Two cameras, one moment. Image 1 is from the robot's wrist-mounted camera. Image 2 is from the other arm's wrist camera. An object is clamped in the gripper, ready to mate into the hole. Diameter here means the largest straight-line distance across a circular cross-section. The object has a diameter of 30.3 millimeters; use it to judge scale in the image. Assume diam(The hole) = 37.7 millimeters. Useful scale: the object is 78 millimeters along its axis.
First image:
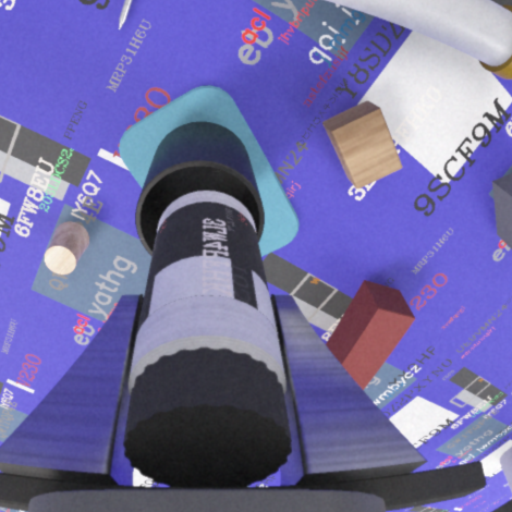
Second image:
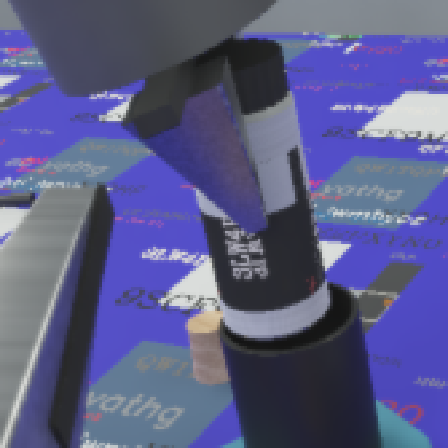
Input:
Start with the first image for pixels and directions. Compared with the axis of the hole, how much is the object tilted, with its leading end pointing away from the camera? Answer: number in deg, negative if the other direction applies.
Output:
0

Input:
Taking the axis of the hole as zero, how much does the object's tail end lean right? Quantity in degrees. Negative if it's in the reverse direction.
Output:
0

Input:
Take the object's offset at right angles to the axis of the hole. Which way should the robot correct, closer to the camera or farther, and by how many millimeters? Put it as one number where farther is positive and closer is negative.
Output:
-3 mm

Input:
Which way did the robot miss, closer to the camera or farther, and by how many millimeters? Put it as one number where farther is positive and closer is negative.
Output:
+3 mm
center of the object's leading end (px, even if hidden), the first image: [206, 233]
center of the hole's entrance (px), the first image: [199, 222]
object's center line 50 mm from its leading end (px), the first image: [207, 344]
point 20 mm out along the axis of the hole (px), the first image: [198, 256]
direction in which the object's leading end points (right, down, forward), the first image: [0.00, -0.60, 0.80]
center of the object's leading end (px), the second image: [278, 313]
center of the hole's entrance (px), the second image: [288, 314]
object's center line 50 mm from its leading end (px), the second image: [246, 153]
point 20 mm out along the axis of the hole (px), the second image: [276, 253]
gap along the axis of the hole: 2 mm
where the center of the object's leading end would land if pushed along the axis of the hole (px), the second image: [279, 319]
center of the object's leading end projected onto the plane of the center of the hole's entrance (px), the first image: [206, 230]

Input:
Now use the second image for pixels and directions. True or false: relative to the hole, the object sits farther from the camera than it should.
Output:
False

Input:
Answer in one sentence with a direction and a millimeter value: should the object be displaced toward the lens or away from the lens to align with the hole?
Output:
It should be displaced 2 mm away from the lens.
